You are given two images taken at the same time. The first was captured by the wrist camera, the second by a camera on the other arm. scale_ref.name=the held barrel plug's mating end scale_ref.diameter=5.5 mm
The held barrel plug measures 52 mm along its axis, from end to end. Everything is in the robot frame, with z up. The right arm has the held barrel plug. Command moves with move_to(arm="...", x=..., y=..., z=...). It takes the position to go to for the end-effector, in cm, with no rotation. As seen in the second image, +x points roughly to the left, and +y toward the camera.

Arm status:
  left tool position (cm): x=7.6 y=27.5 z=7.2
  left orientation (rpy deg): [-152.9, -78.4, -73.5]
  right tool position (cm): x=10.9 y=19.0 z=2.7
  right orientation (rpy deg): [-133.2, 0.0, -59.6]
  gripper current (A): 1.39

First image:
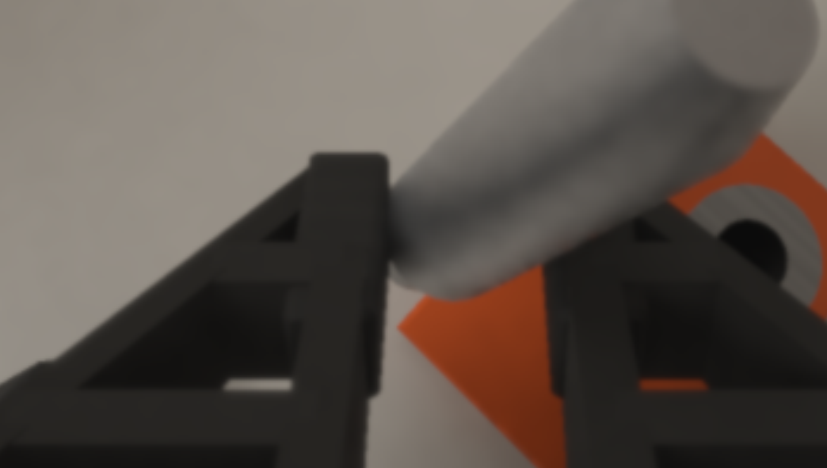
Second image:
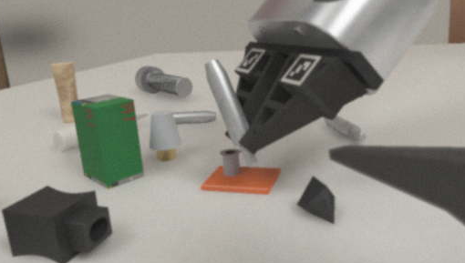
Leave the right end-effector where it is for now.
move_to(arm="right", x=10.9, y=19.0, z=2.7)
